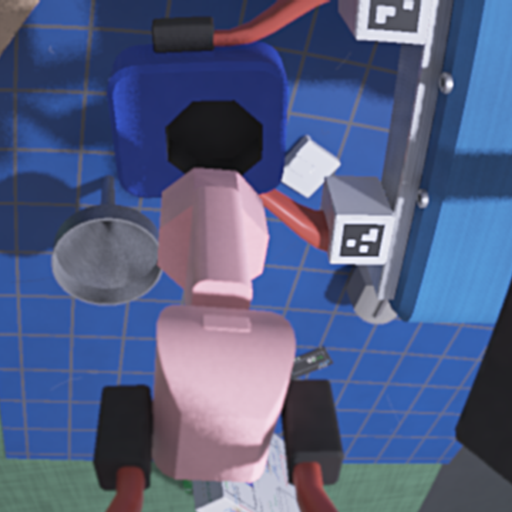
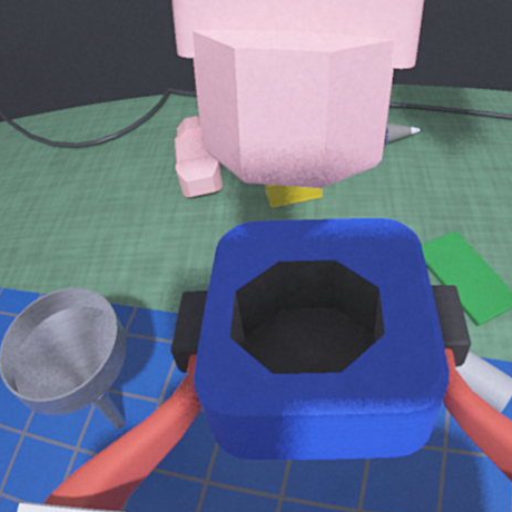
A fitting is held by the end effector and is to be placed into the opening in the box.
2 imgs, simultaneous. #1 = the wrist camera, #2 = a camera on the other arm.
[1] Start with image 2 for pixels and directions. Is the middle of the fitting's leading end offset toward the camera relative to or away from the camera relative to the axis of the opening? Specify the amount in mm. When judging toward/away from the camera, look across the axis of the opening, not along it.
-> 1.7 mm away

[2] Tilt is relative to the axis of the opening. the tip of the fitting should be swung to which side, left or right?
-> right

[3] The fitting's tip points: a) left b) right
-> a
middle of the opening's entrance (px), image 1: (214, 142)
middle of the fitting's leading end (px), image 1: (210, 210)
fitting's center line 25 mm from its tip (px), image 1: (213, 282)
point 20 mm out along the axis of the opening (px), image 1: (217, 186)
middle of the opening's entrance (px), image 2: (306, 311)
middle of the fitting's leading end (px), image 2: (295, 141)
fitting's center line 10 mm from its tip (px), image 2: (296, 64)
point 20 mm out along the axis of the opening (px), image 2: (301, 207)
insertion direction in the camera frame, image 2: [0.04, 0.63, 0.77]
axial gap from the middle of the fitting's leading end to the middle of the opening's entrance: 28.8 mm
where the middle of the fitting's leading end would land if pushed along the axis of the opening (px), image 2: (304, 303)
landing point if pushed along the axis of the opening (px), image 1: (207, 144)

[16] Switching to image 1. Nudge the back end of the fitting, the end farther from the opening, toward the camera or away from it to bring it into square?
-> Away from it

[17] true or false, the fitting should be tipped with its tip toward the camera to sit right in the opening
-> true
